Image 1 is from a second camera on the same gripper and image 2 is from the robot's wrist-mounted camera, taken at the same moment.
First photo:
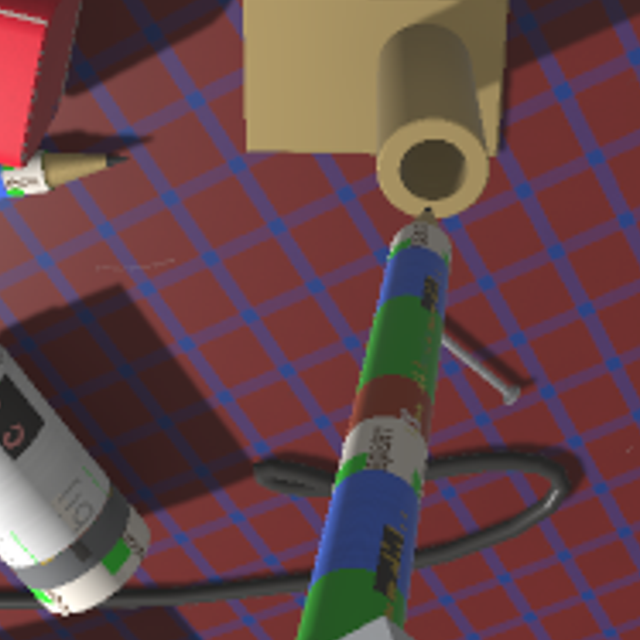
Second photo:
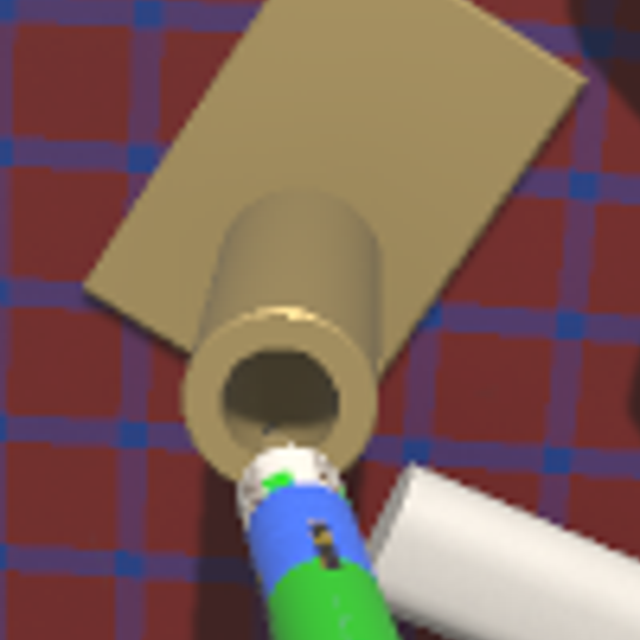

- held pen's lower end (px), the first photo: (428, 208)
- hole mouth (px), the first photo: (433, 170)
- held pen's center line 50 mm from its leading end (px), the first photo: (404, 349)
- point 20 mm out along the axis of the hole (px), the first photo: (438, 226)
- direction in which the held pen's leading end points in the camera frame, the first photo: [0.16, -0.35, 0.92]
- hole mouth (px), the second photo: (279, 404)
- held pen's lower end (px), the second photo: (269, 430)
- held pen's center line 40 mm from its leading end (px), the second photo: (320, 595)
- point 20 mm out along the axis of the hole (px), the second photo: (268, 477)
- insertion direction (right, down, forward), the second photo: [-0.04, -0.42, 0.91]
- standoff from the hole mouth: 12 mm
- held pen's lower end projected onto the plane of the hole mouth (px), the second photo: (276, 387)
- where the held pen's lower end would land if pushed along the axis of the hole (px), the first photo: (426, 176)
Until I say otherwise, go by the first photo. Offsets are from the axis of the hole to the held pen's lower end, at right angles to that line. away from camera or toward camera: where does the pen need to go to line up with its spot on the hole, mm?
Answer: toward camera, 1 mm
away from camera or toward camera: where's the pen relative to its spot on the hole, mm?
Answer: away from camera, 1 mm
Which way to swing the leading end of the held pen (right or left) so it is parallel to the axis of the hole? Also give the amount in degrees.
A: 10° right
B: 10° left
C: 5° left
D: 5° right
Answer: C
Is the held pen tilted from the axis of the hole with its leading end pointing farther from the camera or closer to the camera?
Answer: farther
